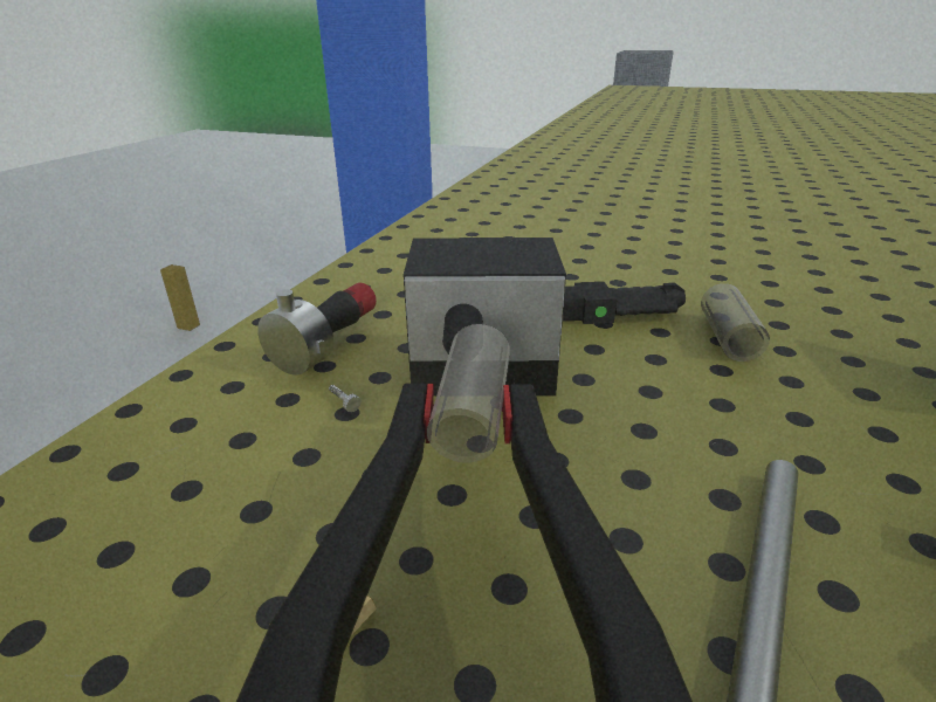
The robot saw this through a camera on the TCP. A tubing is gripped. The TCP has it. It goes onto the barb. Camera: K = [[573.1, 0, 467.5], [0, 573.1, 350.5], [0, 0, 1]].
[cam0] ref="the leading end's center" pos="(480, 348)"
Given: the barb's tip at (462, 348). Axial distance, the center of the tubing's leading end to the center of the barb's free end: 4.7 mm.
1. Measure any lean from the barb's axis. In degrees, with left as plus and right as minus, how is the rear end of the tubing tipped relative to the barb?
+7.5°
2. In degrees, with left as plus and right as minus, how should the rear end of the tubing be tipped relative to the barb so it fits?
-7.5°
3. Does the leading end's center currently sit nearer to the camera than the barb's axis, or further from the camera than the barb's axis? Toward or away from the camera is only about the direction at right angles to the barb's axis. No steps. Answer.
Nearer
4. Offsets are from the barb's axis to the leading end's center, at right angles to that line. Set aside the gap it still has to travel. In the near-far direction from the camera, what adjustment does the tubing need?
Move it farther from the camera.
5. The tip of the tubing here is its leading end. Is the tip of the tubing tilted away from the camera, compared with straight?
No
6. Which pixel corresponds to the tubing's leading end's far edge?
(480, 372)
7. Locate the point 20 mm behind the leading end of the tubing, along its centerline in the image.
(473, 382)
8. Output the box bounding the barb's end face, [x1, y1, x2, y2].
[446, 333, 479, 362]
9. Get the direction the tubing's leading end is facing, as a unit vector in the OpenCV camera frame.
[0.14, -0.55, 0.83]
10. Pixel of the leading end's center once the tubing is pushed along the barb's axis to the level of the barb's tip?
(480, 342)
